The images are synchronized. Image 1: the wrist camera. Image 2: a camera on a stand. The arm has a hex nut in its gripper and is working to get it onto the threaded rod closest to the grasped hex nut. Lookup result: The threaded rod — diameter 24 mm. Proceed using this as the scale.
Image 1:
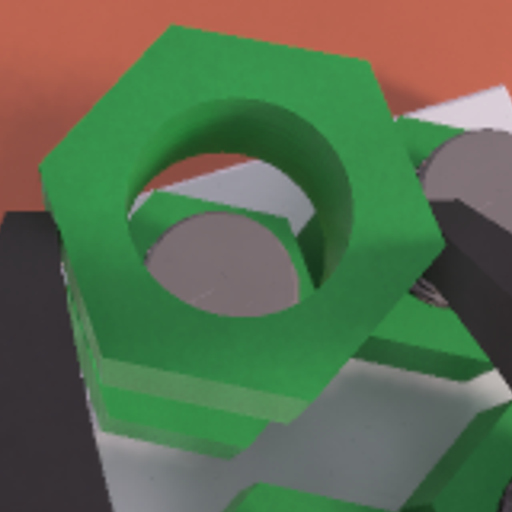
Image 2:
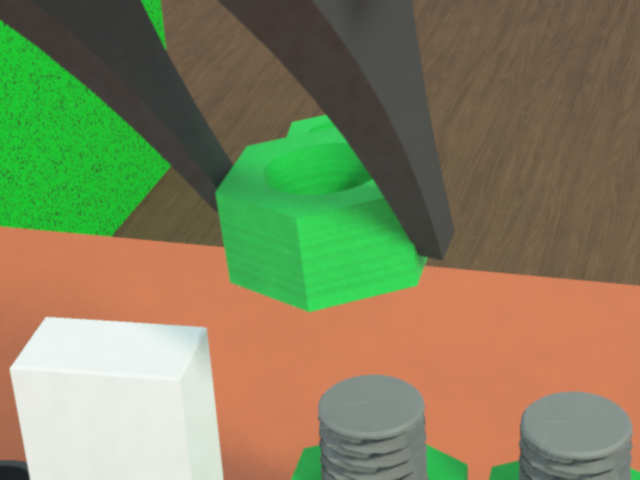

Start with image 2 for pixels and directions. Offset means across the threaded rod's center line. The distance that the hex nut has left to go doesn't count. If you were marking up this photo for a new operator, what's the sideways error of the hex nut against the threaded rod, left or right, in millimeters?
Left, 5.9 mm

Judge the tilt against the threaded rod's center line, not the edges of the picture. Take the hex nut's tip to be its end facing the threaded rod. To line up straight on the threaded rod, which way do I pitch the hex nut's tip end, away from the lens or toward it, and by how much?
Away from the lens, 2°

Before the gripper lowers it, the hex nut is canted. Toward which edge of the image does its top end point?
Left

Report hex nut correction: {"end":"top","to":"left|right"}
{"end":"top","to":"right"}
